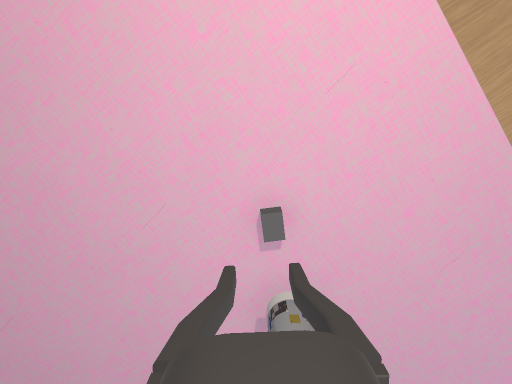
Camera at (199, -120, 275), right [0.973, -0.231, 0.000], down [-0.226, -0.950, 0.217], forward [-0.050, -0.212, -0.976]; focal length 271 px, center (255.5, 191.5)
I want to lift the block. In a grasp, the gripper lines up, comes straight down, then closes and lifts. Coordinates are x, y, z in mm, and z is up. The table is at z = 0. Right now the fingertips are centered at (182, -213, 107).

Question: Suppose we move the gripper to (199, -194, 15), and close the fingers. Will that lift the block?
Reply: No.

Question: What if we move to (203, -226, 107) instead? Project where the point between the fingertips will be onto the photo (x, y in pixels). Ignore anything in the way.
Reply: (296, 284)

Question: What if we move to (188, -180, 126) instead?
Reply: (260, 237)
